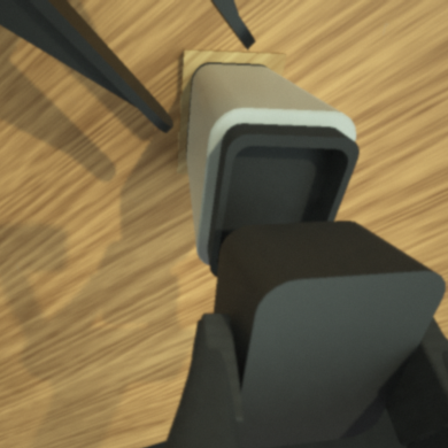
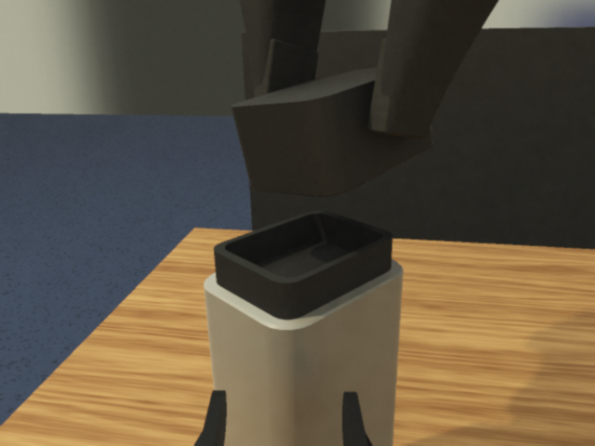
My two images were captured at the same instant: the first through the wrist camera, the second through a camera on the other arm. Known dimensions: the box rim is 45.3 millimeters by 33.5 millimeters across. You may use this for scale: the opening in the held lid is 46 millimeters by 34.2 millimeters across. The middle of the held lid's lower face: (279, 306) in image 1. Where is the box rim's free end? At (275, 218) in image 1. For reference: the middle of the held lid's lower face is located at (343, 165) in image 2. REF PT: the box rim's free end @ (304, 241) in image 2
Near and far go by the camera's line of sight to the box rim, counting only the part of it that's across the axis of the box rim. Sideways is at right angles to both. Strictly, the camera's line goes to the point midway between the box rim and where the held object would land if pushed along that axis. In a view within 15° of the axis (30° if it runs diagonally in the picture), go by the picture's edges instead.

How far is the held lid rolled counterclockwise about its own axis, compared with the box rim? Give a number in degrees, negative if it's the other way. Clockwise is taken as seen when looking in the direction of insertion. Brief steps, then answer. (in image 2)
Across its leading end, its midline runs from (300, 163) to (394, 167)
Matched to the box rim, that would run from (300, 163) to (393, 168)
So it's rolled about 1° counterclockwise
So: 1
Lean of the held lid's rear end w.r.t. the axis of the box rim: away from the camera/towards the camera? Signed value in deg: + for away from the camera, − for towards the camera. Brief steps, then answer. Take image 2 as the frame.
If it were straight, the held lid would be seen about 75° from end-on
It's seen about 76° from end-on
Its rear end leans 76 - 75 = 1° away from the camera, so its leading end points towards the camera
So: 1
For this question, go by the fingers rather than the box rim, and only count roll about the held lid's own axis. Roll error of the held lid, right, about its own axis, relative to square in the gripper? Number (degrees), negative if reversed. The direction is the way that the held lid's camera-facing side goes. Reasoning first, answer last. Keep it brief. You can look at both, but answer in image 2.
Across its leading end, its midline runs from (300, 163) to (394, 167)
Square in the fingers, that would run from (300, 163) to (394, 168)
So it's rolled about 0°
So: 0
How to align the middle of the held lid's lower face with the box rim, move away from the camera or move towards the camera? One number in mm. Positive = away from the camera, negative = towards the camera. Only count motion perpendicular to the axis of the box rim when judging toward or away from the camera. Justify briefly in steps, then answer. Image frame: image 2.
Image 2: leading end at (343, 165), box rim at (304, 241)
Image 1: leading end at (279, 306), box rim at (275, 218)
Let g be the gap along the axis, d the offset away from image 2's camera, and s the offset to the right in image 2
s ≈ 11.2 mm
In image 2 it looks 22.1 mm out along the axis: 0.92 g + 0.4 d - 0.02 s = 22.1
In image 1 it looks 21.7 mm out along the axis: 0.54 g + 0.83 d + 0.13 s = 21.7
Solving: g = 19.0 mm, d = 12.0 mm
So: -12.0
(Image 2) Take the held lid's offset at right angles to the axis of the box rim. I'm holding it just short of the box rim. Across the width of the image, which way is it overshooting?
To the right.
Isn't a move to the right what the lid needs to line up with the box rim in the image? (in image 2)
No
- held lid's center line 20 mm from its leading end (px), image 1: (317, 360)
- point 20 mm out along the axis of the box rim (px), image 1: (296, 258)
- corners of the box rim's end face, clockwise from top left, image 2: (206, 247), (318, 208), (399, 234), (285, 287)
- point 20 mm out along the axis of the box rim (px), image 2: (303, 174)
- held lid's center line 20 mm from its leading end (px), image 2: (330, 98)
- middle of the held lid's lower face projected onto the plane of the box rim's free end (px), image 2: (342, 225)
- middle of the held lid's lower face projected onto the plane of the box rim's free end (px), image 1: (264, 265)
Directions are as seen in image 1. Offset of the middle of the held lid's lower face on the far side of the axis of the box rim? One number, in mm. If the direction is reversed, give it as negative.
14.3
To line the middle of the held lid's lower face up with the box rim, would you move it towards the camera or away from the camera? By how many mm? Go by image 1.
towards, 14.3 mm
